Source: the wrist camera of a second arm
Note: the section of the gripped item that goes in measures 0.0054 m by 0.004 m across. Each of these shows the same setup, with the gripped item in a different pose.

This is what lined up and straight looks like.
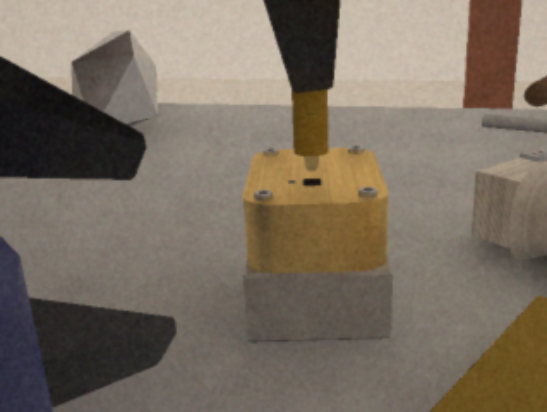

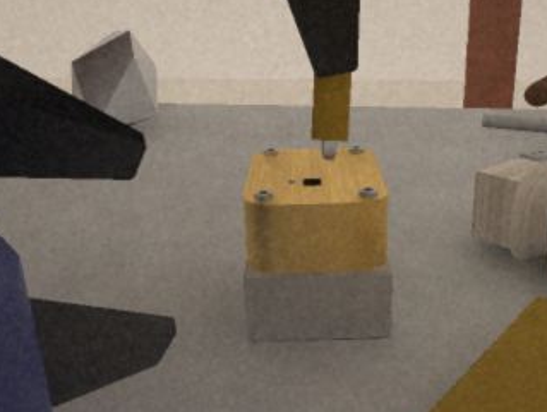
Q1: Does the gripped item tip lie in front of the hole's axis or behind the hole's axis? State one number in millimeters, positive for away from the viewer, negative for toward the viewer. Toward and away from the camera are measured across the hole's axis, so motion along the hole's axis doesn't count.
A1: -10.8
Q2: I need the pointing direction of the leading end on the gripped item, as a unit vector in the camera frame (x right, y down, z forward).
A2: [-0.05, 0.99, 0.15]

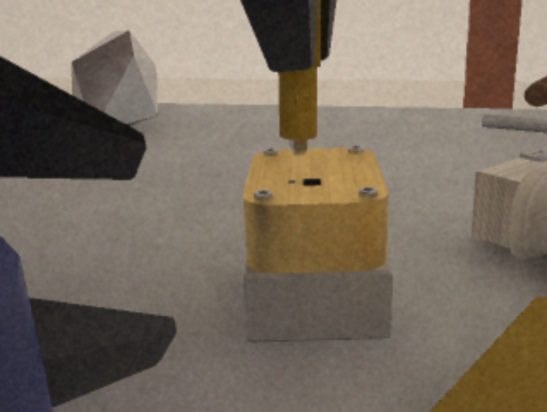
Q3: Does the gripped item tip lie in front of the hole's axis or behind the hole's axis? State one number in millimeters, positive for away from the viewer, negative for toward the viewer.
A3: -7.8
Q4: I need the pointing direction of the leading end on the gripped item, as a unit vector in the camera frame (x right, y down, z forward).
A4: [0.00, 0.92, 0.39]

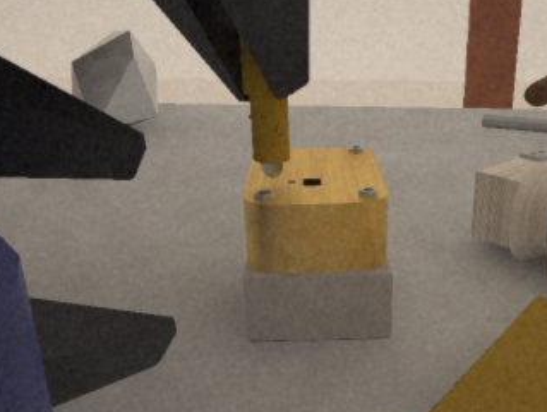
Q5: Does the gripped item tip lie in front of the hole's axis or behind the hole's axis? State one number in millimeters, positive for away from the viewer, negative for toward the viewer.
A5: 0.9
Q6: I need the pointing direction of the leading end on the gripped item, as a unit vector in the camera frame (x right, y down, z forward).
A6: [0.03, 0.92, 0.38]

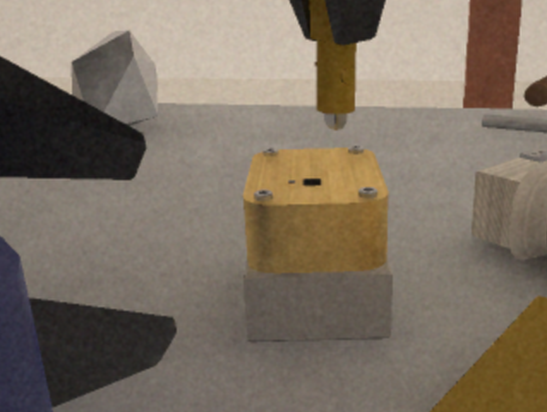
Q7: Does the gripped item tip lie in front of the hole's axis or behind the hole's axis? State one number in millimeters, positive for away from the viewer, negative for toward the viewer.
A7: -3.3
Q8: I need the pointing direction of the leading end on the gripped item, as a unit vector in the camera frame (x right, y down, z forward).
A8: [0.01, 0.91, 0.41]

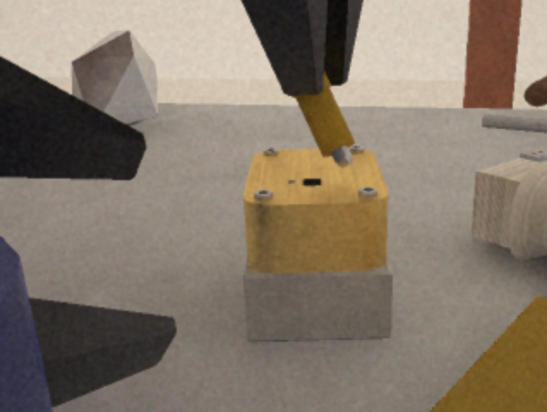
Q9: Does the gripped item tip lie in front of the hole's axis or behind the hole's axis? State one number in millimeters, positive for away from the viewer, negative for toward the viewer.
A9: -0.5
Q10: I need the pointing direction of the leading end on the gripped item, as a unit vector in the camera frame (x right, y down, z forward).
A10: [0.42, 0.91, -0.05]

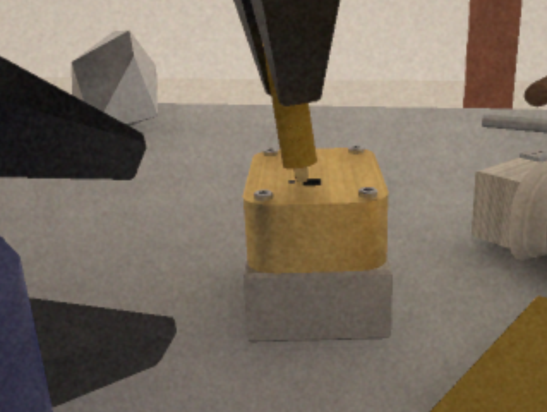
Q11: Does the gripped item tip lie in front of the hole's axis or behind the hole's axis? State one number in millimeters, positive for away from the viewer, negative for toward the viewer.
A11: -1.1
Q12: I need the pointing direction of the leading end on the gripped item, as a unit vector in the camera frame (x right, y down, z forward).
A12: [0.15, 0.91, 0.38]

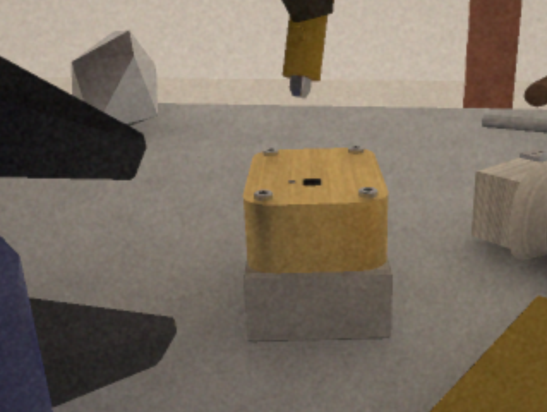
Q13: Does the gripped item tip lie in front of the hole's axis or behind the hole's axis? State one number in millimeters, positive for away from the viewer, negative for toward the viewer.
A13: -4.3
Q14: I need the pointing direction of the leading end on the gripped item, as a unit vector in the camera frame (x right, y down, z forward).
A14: [-0.12, 0.99, 0.09]
